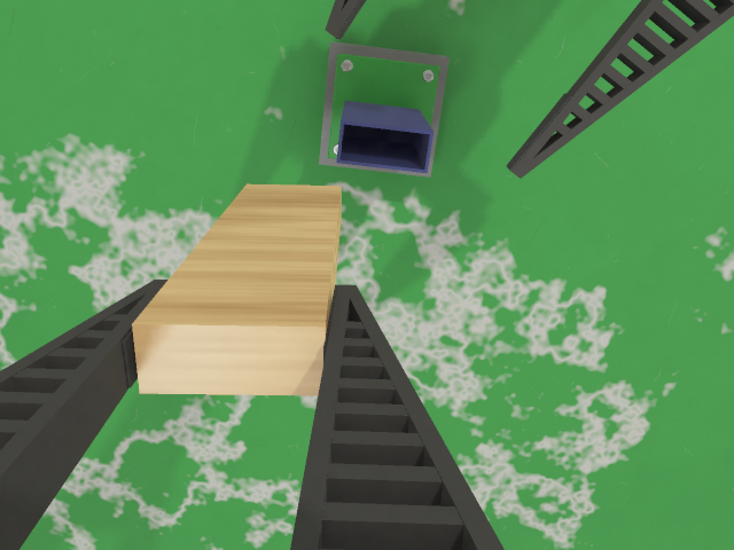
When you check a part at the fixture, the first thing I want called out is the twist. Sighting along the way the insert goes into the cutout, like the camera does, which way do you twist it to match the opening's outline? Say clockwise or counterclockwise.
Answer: clockwise
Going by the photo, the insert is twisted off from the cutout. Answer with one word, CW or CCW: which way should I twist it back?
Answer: CW
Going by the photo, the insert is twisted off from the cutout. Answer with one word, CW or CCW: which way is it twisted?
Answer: CCW
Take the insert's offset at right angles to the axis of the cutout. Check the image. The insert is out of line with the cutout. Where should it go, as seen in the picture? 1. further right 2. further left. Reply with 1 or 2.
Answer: 1
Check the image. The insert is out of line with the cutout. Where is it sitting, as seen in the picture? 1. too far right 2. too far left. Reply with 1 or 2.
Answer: 2
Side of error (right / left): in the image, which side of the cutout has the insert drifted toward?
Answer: Left
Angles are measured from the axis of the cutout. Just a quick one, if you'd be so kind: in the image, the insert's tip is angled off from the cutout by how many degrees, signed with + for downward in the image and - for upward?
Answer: +2.1°
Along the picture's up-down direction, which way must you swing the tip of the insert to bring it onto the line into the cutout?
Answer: Upward
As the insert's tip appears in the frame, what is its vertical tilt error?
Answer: Tip tilted down
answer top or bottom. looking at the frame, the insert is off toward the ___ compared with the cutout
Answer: bottom
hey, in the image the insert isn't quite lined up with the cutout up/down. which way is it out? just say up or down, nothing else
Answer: down
